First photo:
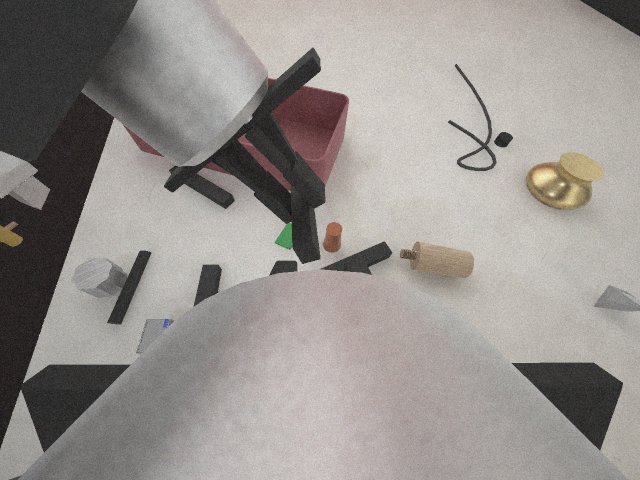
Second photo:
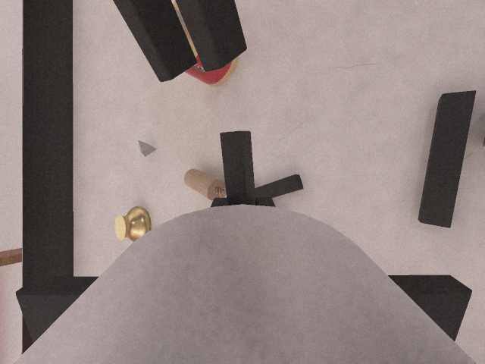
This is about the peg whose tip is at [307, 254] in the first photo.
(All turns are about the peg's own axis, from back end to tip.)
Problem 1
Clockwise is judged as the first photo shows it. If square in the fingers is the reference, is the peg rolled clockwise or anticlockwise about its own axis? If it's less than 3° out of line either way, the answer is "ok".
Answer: clockwise
